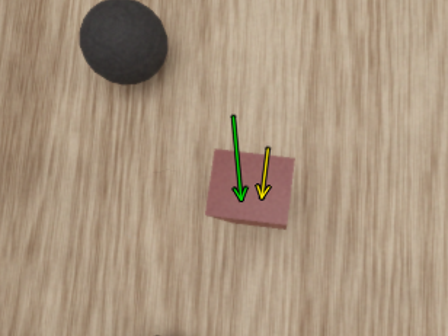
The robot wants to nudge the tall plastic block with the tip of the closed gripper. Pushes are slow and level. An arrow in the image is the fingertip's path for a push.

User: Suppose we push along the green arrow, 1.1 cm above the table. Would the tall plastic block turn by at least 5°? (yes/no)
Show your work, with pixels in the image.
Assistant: The push goes from (233, 116) to (241, 199).
In the image, it goes mostly down.
The center of mass is at (257, 197). Projected to the push's height, it's at (261, 203).
The push's line passes left of the center of mass.
Pushing down, left of the center of mass, turns it counterclockwise.
Answer: yes
